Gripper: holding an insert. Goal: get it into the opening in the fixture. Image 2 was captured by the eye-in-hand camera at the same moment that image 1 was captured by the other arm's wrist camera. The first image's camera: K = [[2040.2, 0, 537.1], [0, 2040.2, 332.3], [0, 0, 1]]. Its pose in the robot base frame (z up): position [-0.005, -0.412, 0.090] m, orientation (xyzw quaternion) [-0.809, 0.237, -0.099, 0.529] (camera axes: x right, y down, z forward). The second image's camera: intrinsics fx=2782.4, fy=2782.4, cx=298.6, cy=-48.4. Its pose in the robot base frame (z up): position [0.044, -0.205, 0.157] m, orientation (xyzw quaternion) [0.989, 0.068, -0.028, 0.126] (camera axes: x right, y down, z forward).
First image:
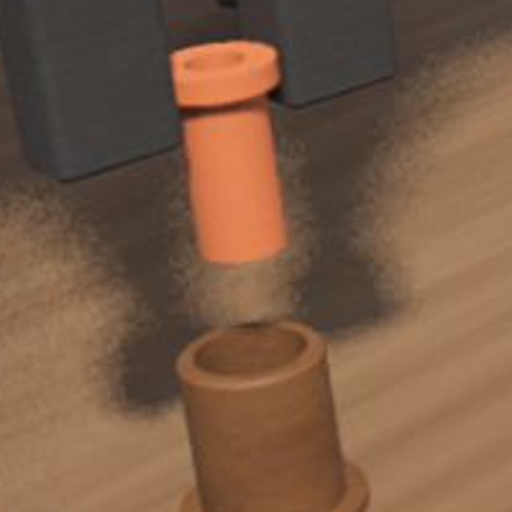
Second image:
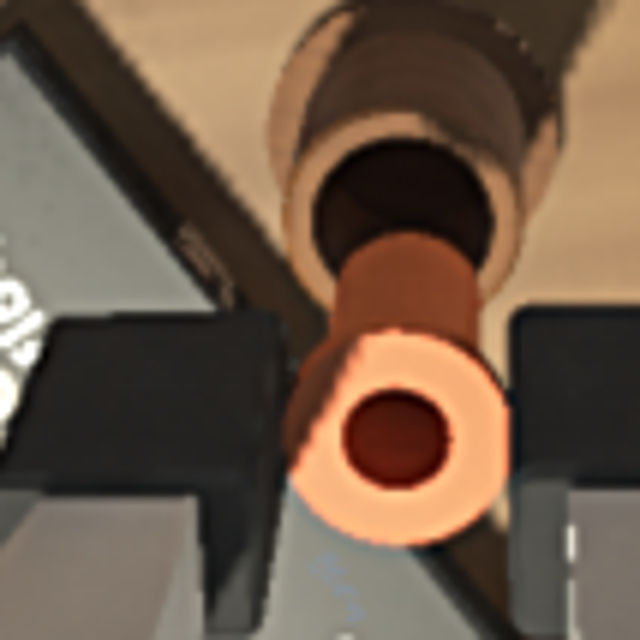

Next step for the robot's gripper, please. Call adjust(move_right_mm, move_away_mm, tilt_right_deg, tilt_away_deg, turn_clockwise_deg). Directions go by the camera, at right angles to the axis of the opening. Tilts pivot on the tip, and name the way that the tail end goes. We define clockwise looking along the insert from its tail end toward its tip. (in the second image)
adjust(-0.7, -0.6, 0, 0, 0)
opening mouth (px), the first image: (250, 350)
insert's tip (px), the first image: (243, 244)
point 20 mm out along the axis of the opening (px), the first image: (214, 134)
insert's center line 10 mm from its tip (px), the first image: (225, 133)
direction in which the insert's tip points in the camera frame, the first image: [0.09, 0.90, 0.42]
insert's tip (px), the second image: (408, 304)
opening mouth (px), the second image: (402, 223)
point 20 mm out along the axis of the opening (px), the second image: (386, 368)
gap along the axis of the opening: 10.0 mm
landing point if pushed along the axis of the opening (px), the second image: (414, 235)
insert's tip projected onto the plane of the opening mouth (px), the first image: (260, 350)
